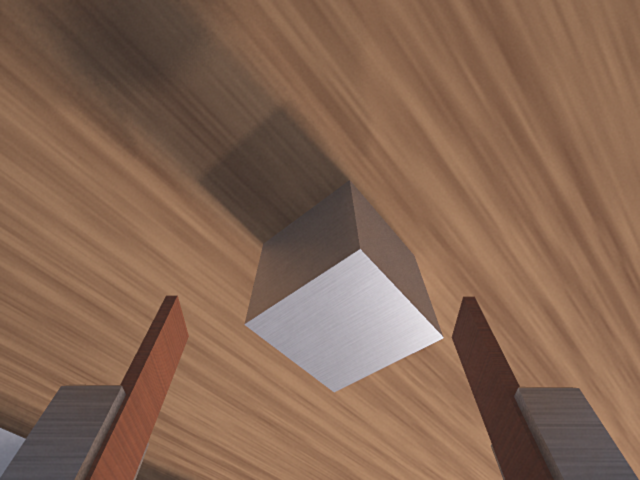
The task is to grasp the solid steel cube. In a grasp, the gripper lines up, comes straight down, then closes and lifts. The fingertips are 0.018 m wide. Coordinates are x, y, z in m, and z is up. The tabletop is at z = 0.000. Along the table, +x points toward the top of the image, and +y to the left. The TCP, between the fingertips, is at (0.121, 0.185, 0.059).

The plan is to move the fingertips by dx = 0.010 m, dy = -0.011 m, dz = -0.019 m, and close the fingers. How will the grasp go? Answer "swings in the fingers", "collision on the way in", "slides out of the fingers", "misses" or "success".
slides out of the fingers

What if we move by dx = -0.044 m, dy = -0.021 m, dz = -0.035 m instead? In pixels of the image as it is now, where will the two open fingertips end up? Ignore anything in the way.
(273, 329) and (461, 330)

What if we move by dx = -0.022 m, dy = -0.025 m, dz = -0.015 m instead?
(273, 328) and (499, 329)

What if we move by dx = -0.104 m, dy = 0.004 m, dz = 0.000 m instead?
(220, 476) and (404, 477)
